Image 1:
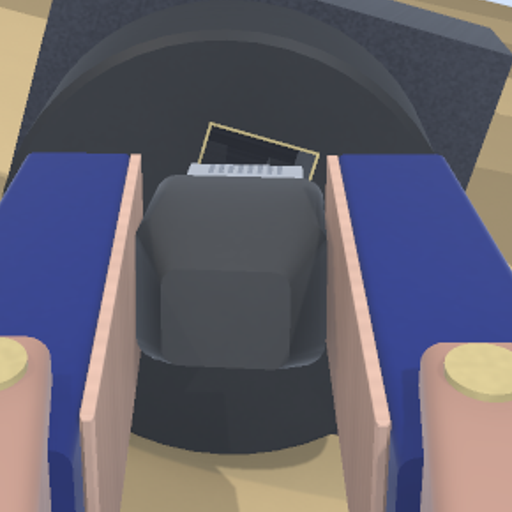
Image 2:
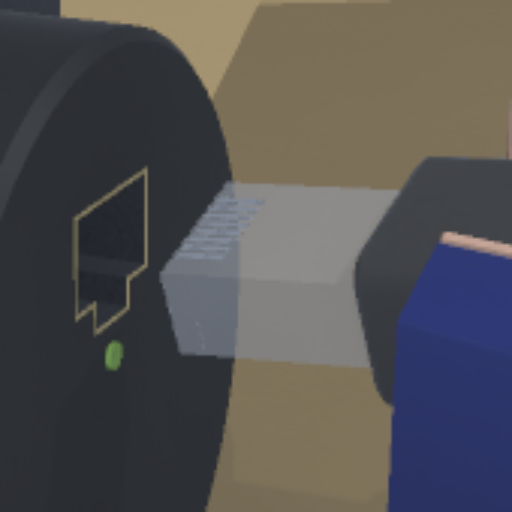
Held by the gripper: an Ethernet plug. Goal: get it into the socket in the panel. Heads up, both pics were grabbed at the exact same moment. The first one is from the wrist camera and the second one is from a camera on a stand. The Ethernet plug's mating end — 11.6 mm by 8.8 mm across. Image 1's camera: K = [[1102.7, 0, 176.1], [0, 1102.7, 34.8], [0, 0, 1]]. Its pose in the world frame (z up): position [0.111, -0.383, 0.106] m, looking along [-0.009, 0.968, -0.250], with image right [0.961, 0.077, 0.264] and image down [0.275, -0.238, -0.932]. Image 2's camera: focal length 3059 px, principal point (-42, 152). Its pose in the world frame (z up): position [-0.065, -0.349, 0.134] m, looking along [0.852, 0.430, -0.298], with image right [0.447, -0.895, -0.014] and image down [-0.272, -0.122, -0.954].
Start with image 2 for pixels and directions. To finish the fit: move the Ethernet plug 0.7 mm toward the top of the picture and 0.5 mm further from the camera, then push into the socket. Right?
Not yet. Swing the Ethernet plug's tail end 4° toward the bottom of the picture and 5° further from the camera, pivoting on its tip. Twist it 16° clockwise, as seen from its tail end. Then make that move, and guide it straight in.
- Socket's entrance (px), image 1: (255, 168)
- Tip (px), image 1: (246, 195)
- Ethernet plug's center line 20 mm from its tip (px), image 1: (236, 255)
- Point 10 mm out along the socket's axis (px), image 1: (254, 203)
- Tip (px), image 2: (201, 266)
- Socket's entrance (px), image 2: (111, 242)
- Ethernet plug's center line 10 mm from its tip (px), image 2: (333, 274)
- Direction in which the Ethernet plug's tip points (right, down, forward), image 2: [-0.86, -0.04, 0.51]
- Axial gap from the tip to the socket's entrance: 7.1 mm
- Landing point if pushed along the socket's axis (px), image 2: (107, 252)
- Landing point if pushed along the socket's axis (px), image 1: (247, 170)

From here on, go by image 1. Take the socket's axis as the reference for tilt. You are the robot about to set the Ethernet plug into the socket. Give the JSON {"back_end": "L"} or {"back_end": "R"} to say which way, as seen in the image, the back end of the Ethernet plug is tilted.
{"back_end": "L"}

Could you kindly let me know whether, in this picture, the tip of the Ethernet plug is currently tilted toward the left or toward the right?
The tip is tilted toward the right.
